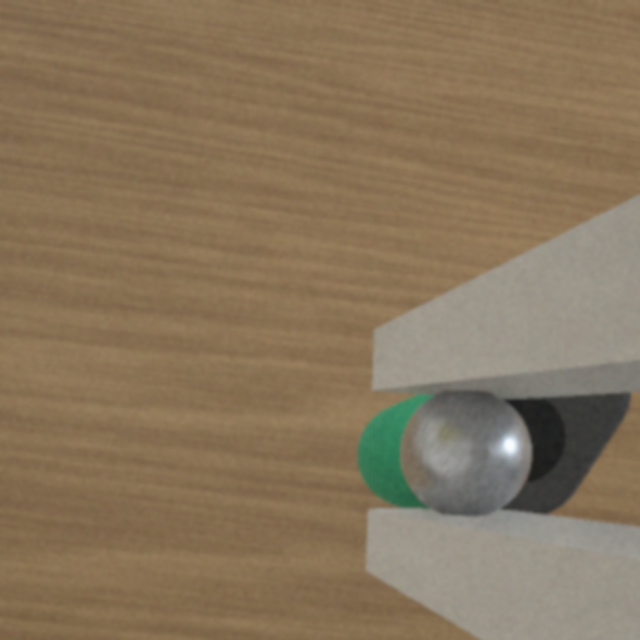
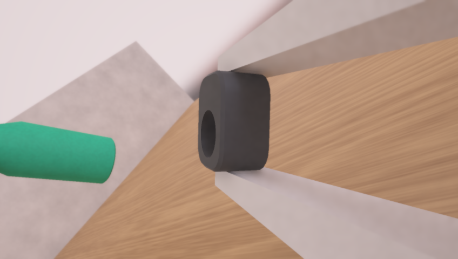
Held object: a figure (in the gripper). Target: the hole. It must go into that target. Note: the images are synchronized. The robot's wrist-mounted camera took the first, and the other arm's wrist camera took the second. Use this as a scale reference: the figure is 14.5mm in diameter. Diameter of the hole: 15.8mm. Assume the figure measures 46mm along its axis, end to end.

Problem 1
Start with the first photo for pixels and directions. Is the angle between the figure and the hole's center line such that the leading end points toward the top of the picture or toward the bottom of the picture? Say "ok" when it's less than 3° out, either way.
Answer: ok
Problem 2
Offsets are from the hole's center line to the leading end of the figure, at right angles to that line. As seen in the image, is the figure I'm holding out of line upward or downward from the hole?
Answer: downward
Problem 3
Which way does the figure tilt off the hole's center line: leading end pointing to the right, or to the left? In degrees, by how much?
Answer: 22° left
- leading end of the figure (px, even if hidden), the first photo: (408, 455)
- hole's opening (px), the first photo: (518, 437)
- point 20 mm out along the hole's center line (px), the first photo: (501, 434)
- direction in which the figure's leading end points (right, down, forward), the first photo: [-0.14, 0.02, 0.99]
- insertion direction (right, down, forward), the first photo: [0.23, 0.02, 0.97]
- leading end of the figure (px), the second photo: (106, 160)
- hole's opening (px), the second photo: (207, 133)
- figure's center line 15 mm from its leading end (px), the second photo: (53, 153)
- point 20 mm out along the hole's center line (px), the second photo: (144, 133)
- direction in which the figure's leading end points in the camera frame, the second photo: [0.74, 0.20, 0.64]
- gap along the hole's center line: 30.5 mm
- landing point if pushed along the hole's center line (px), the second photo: (200, 158)
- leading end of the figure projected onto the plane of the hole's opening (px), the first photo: (449, 455)
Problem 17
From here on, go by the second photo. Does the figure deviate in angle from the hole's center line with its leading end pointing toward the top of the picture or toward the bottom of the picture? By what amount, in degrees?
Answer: 10° down
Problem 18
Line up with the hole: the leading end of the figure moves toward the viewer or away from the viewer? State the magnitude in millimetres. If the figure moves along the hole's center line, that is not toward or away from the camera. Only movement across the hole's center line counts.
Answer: 8.9 mm toward
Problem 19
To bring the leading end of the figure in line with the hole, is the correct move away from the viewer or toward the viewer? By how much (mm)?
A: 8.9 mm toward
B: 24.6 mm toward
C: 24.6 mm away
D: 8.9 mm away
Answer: A
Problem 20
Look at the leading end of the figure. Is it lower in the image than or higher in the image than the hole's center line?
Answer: lower
